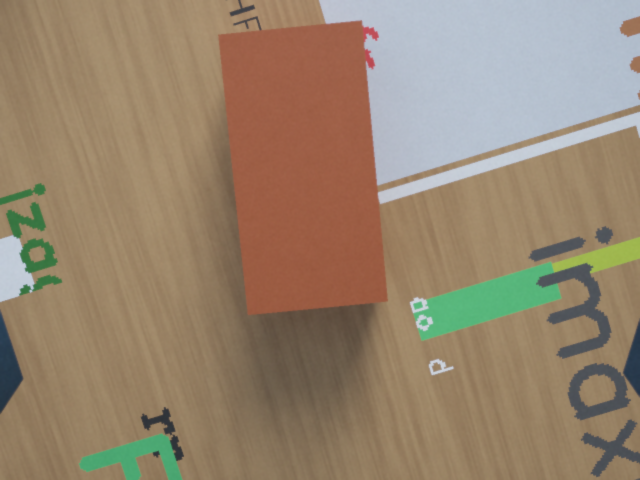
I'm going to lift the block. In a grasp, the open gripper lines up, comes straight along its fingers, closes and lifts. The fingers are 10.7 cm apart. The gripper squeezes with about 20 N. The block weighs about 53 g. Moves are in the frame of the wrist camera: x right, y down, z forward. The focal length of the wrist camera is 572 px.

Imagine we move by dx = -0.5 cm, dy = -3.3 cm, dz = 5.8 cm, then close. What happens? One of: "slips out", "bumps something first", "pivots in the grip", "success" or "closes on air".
success

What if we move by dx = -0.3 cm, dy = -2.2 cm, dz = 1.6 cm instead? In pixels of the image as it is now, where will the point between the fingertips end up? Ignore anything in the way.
(308, 213)

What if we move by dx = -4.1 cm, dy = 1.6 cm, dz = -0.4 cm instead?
(73, 438)

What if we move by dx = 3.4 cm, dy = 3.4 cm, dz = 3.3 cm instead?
(467, 462)
